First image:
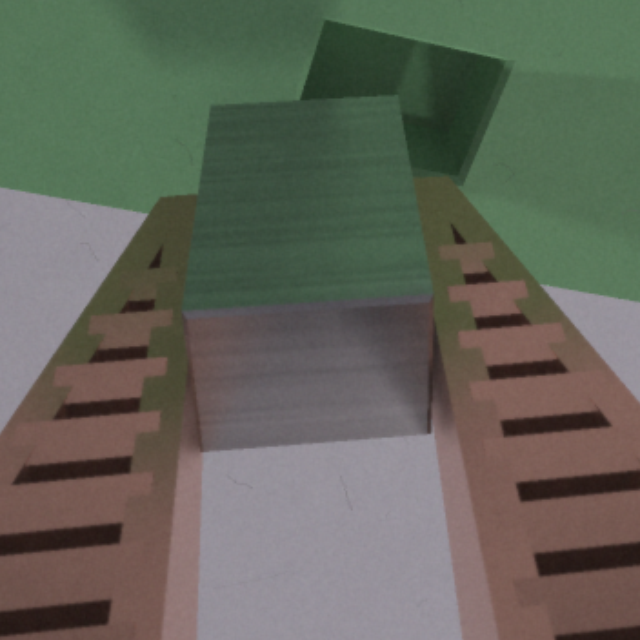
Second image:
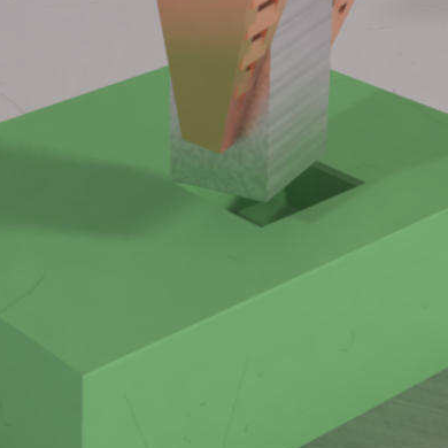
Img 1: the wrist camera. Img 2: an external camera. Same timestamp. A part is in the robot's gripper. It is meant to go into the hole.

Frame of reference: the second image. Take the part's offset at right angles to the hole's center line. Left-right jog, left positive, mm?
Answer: -3 mm
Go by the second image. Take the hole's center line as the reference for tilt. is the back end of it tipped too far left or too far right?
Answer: left
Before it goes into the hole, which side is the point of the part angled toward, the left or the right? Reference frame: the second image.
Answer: It's angled toward the right.
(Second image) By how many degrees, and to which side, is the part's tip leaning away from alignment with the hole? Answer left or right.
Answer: 2 degrees, right
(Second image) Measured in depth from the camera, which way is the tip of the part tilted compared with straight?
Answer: Toward the camera
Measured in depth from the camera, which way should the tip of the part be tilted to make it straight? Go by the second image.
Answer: Away from the camera
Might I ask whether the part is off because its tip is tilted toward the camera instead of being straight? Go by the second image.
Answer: Yes
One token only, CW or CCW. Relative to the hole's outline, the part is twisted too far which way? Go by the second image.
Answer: CCW
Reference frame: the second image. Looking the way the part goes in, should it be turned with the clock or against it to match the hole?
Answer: With it
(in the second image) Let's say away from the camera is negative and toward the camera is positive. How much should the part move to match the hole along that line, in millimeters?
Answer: -10 mm
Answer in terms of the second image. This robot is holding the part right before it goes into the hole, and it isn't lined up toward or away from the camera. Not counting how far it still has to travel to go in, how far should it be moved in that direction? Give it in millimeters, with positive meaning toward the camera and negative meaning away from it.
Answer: -10 mm
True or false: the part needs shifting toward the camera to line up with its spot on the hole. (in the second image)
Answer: False
